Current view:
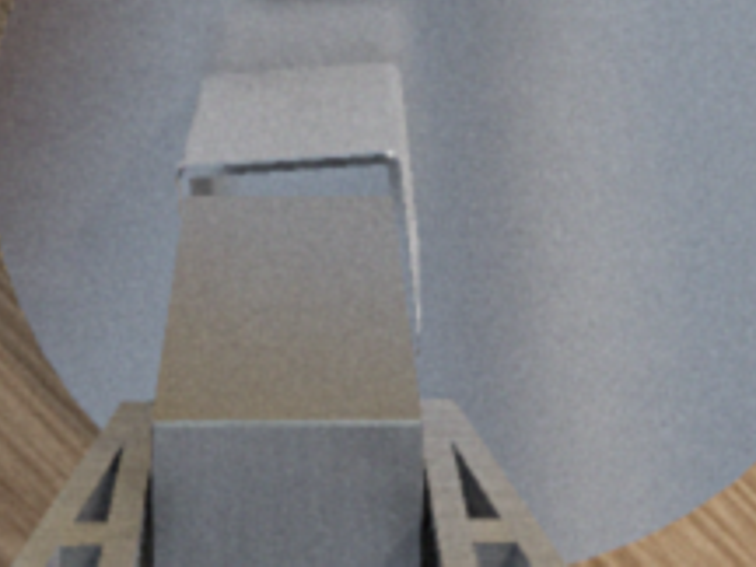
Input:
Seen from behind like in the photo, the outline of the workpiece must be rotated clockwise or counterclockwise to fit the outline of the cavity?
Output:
counterclockwise

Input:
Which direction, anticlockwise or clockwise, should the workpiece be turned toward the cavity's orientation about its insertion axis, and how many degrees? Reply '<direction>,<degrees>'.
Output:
anticlockwise,6

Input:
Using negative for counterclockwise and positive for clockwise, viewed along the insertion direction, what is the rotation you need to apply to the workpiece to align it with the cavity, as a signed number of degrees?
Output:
-6°

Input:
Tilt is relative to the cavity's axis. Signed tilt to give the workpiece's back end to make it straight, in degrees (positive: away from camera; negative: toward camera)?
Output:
+6°

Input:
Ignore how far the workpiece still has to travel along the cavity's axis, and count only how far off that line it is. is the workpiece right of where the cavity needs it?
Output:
no

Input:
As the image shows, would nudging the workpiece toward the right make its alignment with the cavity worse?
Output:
No

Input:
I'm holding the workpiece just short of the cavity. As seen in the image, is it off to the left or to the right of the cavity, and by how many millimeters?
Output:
To the left, 0.9 mm

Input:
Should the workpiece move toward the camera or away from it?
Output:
away

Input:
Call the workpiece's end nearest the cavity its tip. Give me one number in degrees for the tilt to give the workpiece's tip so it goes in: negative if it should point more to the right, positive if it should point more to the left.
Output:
-3°

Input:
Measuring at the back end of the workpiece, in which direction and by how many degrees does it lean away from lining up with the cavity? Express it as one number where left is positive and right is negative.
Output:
-3°

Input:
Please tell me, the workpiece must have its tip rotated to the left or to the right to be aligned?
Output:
To the right.
